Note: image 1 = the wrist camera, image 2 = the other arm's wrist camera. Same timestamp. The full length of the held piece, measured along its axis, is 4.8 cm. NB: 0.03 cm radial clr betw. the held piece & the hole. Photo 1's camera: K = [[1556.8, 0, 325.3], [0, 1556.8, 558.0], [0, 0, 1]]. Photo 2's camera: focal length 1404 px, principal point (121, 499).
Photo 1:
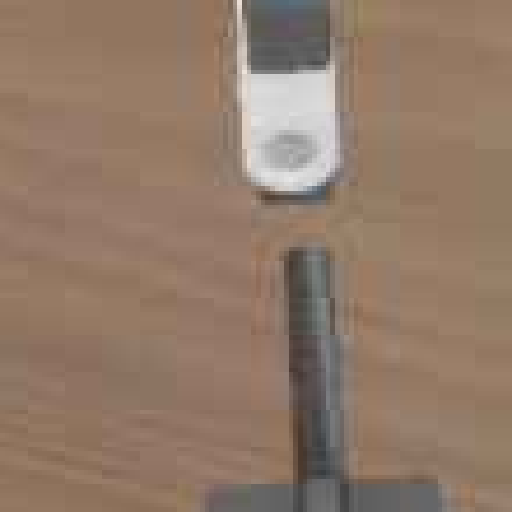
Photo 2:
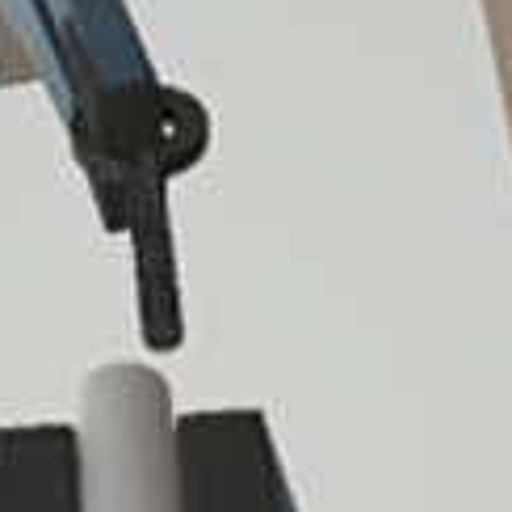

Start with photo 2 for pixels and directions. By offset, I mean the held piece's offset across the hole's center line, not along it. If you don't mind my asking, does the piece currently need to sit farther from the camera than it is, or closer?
closer
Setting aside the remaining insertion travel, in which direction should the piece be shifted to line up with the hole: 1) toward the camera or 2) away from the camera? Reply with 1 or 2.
1
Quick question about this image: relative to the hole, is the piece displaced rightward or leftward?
It's displaced rightward.
